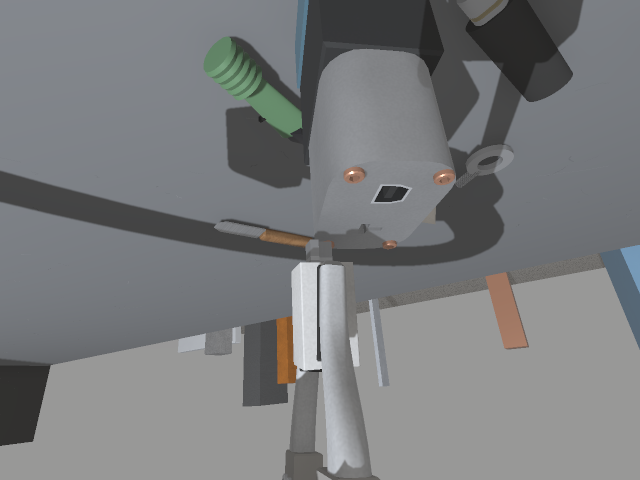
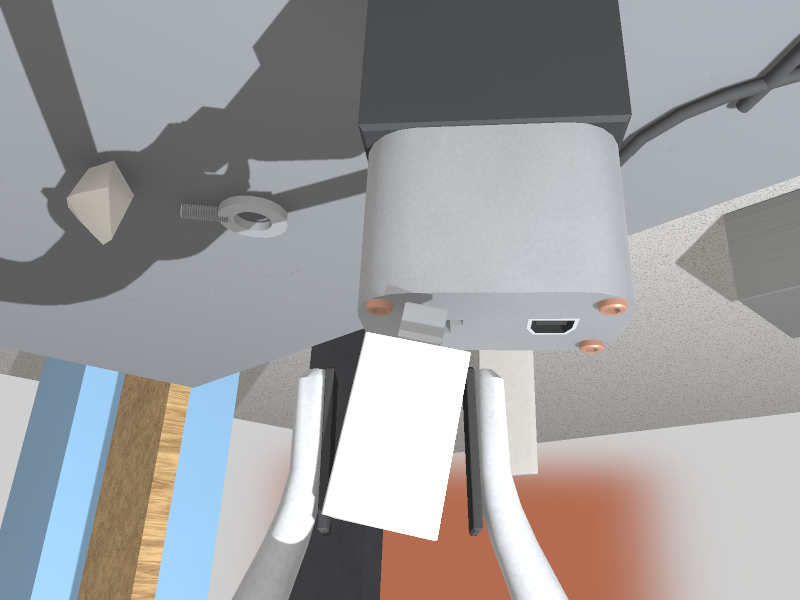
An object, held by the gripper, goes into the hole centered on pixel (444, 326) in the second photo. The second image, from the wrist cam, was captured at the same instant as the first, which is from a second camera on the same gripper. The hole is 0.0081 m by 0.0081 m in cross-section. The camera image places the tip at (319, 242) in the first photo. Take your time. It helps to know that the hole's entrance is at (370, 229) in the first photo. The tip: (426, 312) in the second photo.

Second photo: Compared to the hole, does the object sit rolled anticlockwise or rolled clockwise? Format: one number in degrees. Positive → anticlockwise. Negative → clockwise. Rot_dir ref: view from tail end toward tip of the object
-5

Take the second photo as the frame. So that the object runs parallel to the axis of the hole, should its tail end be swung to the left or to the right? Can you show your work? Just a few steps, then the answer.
Tip at (426, 312)
30 mm back along its center line: (392, 472)
If it were straight, that would be at (422, 476)
The difference has a component of 29.4 px to the left
At about 5.83 px/mm, that's 29.4 / 5.83 = 5.0 mm
Its tail end leans asin(5.0 / 30) = 10° that way, so its tip points to the right
=> right

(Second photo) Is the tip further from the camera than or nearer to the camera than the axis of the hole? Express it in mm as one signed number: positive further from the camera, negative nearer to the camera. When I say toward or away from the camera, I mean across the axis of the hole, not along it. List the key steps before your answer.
The second photo: tip at (426, 312), hole at (444, 326)
The first photo: tip at (319, 242), hole at (370, 229)
Let g be the gap along the axis, d the offset away from the second photo's camera, and s the offset to the right in the second photo
s ≈ -3.6 mm
In the second photo it looks -2.6 mm out along the axis: 0.94 g + 0.34 d = -2.6
In the first photo it looks -17.4 mm across the axis (right is positive): 0.93 d + 0.38 s = -17.4
Solving: g = 3.5 mm, d = -17.2 mm
=> -17.2

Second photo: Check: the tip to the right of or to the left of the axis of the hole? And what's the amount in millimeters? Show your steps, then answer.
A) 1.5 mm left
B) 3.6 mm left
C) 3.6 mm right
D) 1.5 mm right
Tip at (426, 312), hole at (444, 326)
Gap along the axis ≈ 3.6 mm
Pushed straight in, it lands at (427, 295)
Its miss has a component of 17.9 px to the left
Scale that way ≈ 4.92 px/mm
Offset = 17.9 / 4.92 = 3.6 mm
=> B

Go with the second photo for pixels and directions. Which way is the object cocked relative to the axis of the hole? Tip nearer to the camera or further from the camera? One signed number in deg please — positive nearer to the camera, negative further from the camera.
1
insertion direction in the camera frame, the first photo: [-0.06, -0.92, 0.40]
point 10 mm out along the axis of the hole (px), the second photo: (443, 371)
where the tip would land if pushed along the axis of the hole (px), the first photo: (318, 232)
